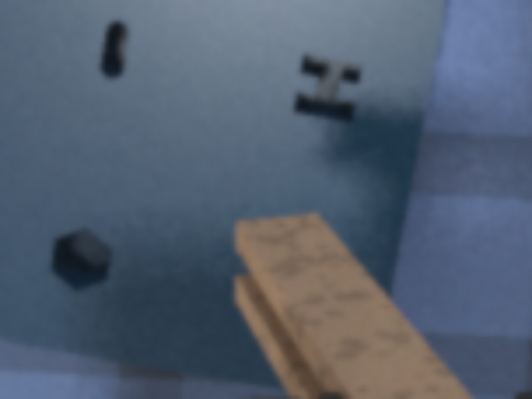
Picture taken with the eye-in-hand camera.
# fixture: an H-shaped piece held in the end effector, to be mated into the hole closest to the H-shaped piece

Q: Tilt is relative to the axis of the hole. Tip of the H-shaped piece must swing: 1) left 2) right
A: 2
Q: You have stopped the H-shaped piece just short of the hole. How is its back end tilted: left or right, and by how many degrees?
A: Right, 18.4°
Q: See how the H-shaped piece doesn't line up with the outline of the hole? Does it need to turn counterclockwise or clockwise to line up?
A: clockwise
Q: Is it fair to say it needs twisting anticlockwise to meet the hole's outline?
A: No
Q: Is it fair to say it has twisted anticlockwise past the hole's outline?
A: Yes
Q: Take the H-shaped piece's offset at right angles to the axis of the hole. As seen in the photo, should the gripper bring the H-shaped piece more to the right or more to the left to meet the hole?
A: It should bring it more to the right.
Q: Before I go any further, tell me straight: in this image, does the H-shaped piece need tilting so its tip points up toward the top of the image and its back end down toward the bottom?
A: No
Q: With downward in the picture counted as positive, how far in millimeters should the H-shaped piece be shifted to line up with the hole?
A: -7.6 mm
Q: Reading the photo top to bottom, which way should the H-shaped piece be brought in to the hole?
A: Toward the top
